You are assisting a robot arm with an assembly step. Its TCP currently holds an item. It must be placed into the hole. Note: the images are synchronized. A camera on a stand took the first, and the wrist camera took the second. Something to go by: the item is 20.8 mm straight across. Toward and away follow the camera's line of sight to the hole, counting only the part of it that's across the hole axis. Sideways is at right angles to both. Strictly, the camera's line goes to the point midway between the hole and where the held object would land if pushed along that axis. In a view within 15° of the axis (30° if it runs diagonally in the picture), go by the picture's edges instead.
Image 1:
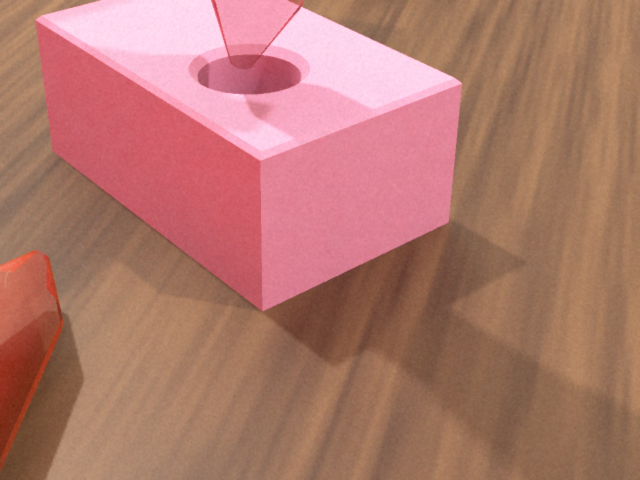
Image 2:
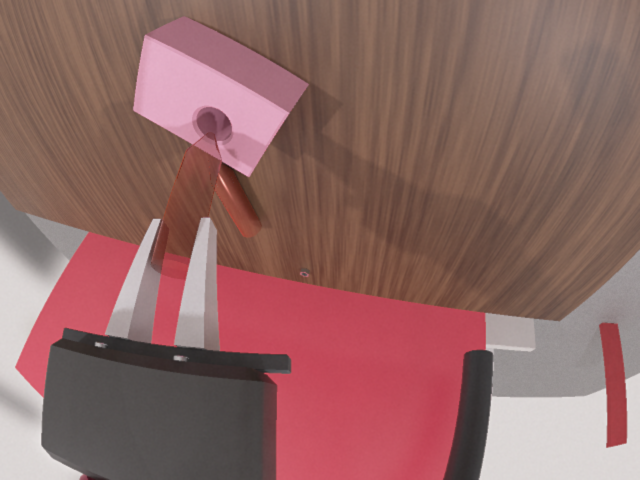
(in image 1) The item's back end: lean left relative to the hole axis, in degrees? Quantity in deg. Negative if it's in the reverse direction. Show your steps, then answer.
Tip at [241, 62]
10 mm back along its center line: [248, 25]
If it were straight, that would be at [240, 19]
The difference has a component of 8.3 px right
At about 4.62 px/mm, that's 8.3 / 4.62 = 1.8 mm
Its back end leans asin(1.8 / 10) = 10° that way, so its tip points left
=> -10
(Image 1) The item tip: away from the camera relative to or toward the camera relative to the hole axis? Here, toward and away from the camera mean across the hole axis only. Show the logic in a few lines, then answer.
Image 1: tip at [241, 62], hole at [249, 67]
Image 2: tip at [210, 135], hole at [212, 126]
Let g be the gap along the axis, d the offset away from image 1's camera, and s the offset to the right in image 1
s ≈ -1.8 mm
In image 1 it looks 1.3 mm out along the axis: 0.91 g + 0.41 d = 1.3
In image 2 it looks 3.0 mm across the axis (right is positive): -0.94 d + 0.35 s = 3.0
Solving: g = 3.2 mm, d = -3.9 mm
=> toward
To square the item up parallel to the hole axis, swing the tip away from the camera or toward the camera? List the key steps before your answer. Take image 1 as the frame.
If it were straight, the item would be seen about 66° from end-on
It's seen about 54° from end-on
Its back end leans 66 - 54 = 12° toward the camera, so its tip points away from the camera
=> toward
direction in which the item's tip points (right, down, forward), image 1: [-0.21, 0.69, 0.69]
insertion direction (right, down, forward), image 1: [-0.02, 0.84, 0.55]
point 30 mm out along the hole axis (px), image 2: [184, 158]
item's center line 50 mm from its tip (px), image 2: [189, 206]
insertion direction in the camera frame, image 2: [0.25, -0.77, 0.58]
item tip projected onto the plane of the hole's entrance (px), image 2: [213, 132]
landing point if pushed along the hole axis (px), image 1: [241, 75]
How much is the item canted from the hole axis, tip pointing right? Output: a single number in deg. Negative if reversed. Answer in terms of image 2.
-15
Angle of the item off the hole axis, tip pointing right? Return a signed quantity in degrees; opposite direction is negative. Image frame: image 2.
-15
